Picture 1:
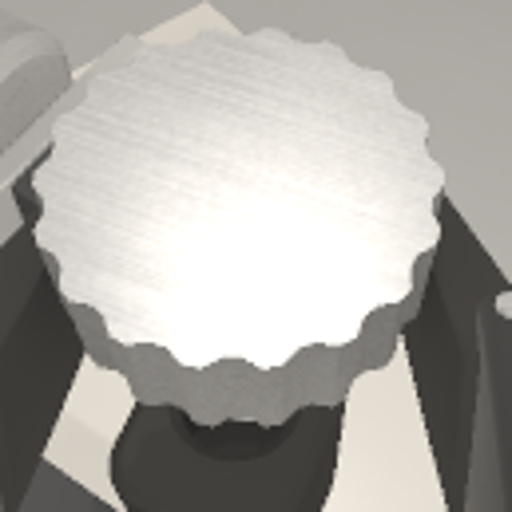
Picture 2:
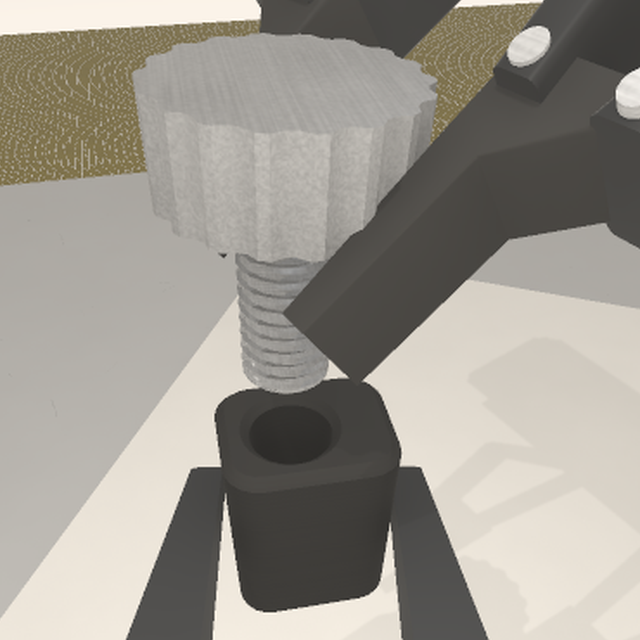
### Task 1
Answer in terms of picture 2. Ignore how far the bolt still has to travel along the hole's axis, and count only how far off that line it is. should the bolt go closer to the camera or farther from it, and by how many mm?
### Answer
closer to the camera, 3 mm
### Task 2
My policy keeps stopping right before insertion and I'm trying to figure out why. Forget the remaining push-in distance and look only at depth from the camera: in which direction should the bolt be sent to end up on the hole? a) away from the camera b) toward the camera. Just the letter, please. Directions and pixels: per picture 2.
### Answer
b
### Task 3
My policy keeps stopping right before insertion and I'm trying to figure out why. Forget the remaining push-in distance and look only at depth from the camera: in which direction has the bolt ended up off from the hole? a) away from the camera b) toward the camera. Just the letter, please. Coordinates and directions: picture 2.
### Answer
a
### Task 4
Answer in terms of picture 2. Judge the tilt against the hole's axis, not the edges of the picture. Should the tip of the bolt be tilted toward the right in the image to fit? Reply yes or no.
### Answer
yes
